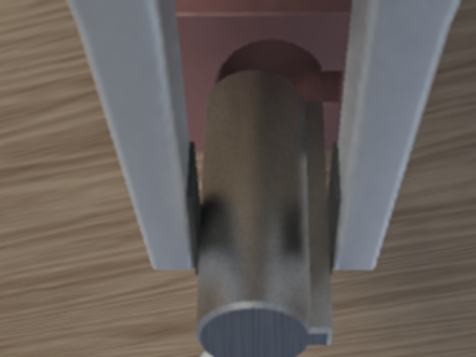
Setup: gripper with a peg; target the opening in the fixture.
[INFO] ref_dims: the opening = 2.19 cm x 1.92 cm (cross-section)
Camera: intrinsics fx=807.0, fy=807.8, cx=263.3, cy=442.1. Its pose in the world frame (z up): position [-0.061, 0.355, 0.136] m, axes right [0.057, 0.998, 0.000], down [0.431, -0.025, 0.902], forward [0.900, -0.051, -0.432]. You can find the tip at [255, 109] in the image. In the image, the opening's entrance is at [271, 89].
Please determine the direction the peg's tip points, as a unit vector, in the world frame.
[0.00, 0.00, -1.00]

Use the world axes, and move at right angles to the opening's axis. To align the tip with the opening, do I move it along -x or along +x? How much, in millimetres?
4 mm +x

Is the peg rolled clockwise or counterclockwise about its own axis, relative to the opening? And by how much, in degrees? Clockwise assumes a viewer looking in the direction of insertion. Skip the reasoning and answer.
0°

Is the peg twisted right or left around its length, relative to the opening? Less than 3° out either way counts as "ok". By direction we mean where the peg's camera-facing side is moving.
ok

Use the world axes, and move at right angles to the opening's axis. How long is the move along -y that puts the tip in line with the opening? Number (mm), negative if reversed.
-2

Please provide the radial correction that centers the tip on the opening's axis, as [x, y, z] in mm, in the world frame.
[4.4, 2.5, 0.0]

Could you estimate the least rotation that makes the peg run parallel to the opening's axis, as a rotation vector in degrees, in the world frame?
[0, 0, 0]

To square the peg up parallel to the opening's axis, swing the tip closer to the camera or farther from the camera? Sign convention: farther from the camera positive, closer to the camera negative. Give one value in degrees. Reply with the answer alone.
0

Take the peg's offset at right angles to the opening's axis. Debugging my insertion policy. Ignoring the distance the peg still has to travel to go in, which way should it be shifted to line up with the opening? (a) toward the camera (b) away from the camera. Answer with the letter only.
b

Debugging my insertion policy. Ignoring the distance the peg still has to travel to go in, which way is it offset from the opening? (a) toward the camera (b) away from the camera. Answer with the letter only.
a
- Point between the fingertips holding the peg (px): [263, 248]
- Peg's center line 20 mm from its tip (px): [255, 202]
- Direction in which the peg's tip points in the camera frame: [0.00, -0.90, 0.43]
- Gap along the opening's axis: 10 mm
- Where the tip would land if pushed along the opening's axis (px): [255, 69]
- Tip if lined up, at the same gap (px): [271, 129]
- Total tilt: 0°
